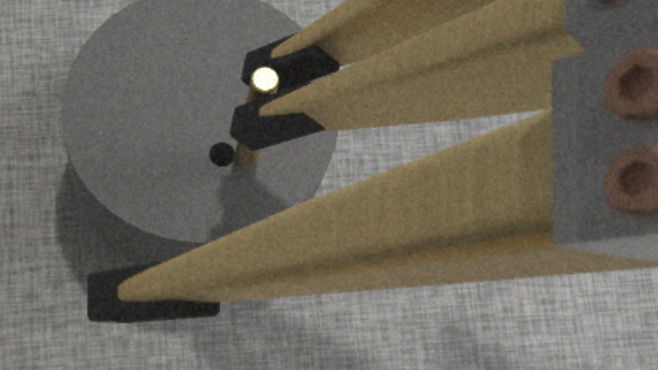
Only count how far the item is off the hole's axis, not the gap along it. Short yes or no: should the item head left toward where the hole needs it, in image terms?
Yes
